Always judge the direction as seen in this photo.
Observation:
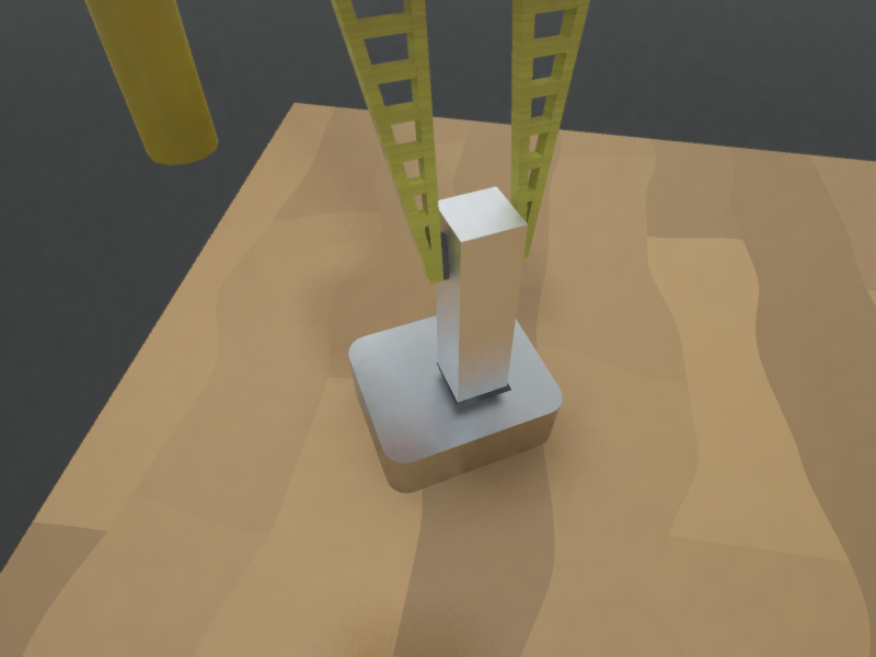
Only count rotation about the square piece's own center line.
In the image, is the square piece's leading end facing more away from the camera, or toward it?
Away
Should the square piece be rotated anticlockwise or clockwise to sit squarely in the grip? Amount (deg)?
0°
